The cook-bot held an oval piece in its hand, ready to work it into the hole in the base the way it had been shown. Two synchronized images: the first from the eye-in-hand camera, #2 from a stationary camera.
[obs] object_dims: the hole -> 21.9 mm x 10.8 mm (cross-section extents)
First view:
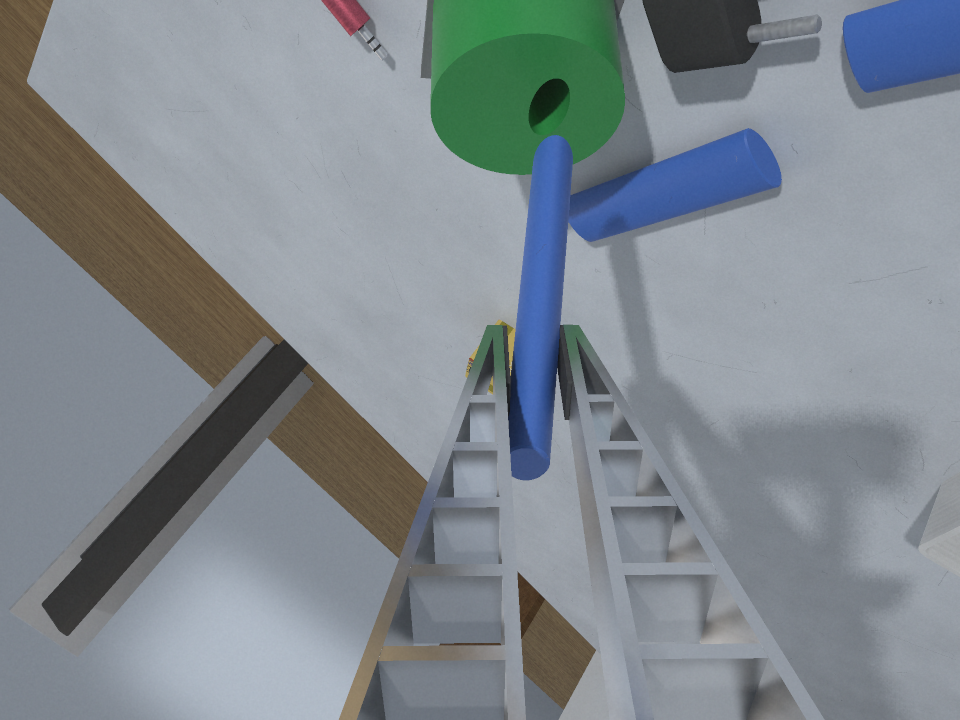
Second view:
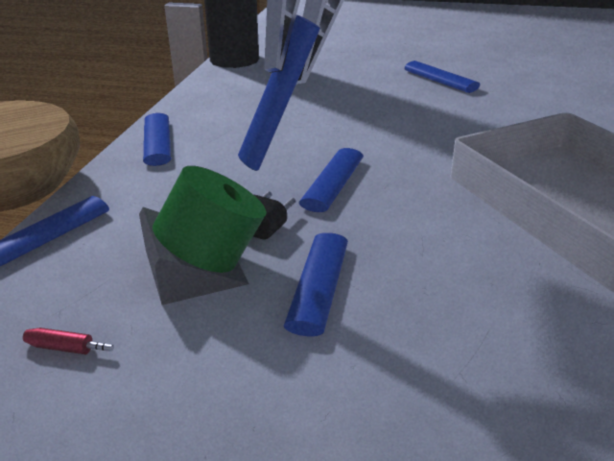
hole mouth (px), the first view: [549, 108]
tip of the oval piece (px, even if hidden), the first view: [552, 162]
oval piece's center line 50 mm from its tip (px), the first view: [538, 325]
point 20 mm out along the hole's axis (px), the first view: [552, 164]
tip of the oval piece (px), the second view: [248, 162]
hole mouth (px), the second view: [232, 192]
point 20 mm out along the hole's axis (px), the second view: [248, 163]
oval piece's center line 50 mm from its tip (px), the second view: [282, 82]
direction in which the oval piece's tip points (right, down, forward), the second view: [-0.41, 0.84, 0.36]
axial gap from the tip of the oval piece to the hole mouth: 0.020 m
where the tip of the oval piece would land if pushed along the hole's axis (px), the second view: [231, 191]
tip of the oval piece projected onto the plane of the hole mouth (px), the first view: [549, 105]

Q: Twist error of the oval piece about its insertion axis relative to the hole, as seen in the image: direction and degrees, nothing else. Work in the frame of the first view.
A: counterclockwise 8°

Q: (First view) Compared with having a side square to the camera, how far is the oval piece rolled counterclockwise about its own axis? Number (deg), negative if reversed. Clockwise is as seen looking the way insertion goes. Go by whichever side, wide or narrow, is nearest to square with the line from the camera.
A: -1

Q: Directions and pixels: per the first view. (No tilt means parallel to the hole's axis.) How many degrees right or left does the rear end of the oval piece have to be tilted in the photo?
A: 7° right.

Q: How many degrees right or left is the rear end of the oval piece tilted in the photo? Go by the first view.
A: 7° left.

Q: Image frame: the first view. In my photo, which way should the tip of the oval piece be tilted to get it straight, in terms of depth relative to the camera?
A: Toward the camera

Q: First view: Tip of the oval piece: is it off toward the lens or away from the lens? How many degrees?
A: Away from the lens, 2°

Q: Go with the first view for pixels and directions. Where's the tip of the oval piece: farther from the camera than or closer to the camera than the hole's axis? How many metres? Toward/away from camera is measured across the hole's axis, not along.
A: closer, 0.001 m

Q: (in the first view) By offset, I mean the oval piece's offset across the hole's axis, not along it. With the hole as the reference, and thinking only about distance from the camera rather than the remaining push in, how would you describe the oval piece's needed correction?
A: Further from the camera

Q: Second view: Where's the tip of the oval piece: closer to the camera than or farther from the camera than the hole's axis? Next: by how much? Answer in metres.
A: farther, 0.001 m

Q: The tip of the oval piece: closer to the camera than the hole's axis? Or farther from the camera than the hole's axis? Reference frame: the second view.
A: farther

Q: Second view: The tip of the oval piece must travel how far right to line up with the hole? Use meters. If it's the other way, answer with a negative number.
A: 0.001

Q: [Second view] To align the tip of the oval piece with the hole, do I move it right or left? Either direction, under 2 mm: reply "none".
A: none
